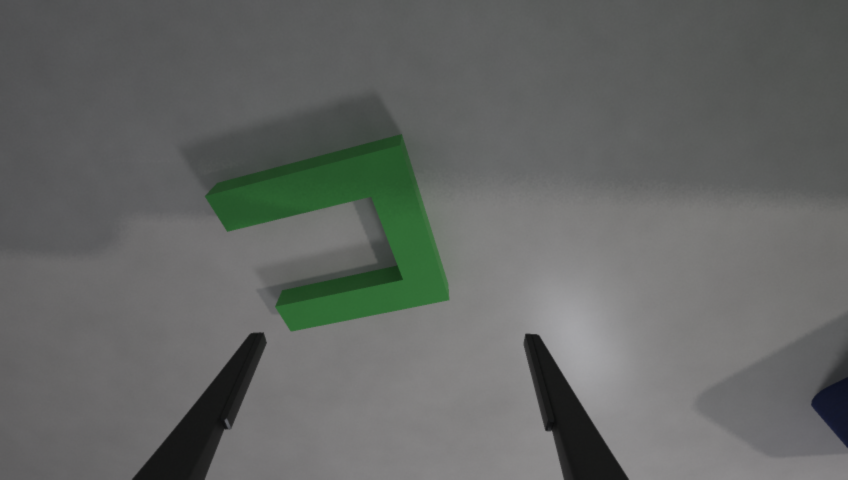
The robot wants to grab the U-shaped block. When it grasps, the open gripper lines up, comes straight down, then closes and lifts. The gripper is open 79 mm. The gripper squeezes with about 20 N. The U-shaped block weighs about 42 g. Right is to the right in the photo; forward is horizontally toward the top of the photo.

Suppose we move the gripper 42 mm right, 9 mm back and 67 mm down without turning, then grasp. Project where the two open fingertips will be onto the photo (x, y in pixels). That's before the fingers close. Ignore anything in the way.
[410, 240] and [585, 241]

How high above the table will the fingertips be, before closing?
7 mm

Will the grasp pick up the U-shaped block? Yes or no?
No

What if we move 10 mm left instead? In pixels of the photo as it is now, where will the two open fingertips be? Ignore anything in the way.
[232, 336] and [490, 337]

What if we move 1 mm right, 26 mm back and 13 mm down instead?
[295, 359] and [509, 360]

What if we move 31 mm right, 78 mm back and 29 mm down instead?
[387, 407] and [556, 408]

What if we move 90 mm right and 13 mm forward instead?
[567, 307] and [841, 308]
